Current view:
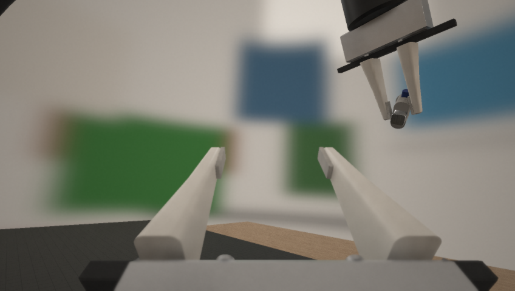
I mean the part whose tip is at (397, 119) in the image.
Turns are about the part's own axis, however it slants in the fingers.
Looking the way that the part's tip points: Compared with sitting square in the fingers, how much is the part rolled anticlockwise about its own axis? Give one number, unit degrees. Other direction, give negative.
26
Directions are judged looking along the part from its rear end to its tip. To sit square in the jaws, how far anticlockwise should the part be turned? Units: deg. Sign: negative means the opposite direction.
-26
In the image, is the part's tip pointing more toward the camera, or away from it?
Toward
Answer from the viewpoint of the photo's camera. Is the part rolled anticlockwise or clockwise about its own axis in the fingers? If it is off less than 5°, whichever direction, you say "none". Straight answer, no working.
Clockwise
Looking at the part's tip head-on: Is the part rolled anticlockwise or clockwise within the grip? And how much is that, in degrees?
26° clockwise
